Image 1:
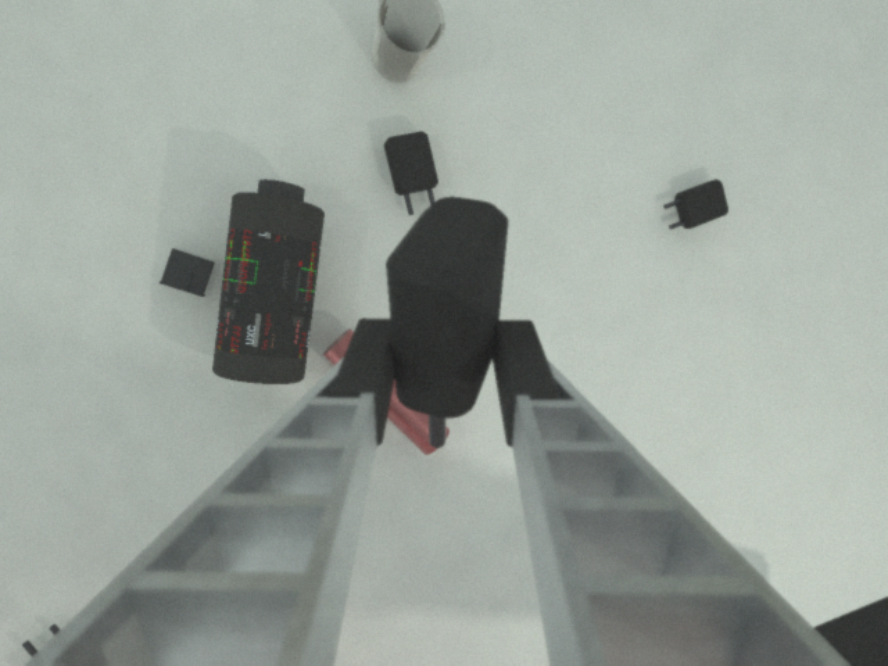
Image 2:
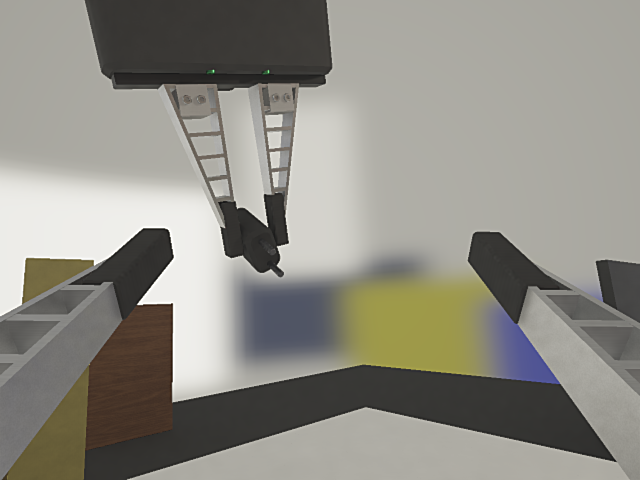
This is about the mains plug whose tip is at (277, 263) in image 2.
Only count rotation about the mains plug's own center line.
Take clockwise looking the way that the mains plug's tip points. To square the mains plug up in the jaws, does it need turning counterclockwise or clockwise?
Counterclockwise
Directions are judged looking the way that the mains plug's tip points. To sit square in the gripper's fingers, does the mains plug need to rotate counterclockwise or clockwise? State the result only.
Counterclockwise
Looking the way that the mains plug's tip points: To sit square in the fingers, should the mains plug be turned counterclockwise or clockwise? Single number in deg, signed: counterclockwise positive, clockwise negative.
18
